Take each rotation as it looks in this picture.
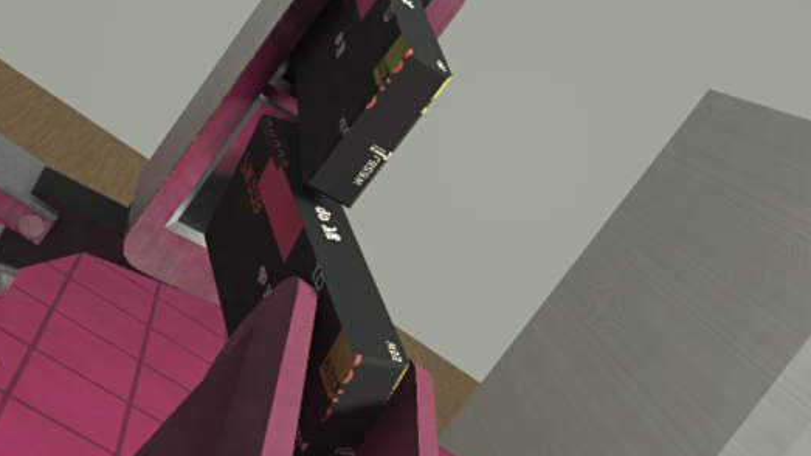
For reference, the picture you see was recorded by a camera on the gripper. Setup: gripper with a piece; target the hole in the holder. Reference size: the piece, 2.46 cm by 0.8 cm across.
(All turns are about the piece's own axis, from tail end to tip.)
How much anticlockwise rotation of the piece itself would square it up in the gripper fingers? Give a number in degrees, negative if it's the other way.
-15
